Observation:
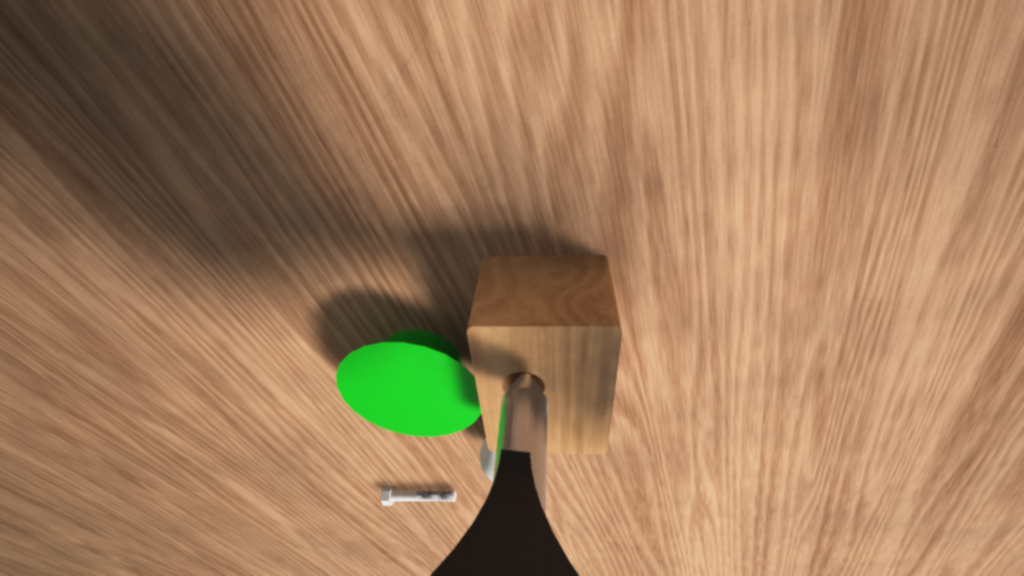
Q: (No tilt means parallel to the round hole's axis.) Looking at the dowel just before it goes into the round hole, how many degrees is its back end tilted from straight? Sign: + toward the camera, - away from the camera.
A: -6°
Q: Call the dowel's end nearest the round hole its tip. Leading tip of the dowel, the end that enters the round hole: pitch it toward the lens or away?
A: Away
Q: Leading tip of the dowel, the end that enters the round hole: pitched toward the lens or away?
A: Toward the lens
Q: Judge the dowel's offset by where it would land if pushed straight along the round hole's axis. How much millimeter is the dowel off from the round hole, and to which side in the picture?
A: 0.7 mm to the right
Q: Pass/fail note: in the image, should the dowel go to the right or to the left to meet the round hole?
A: To the left
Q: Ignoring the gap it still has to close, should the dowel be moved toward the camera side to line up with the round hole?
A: No
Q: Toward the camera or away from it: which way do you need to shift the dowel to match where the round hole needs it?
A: Away
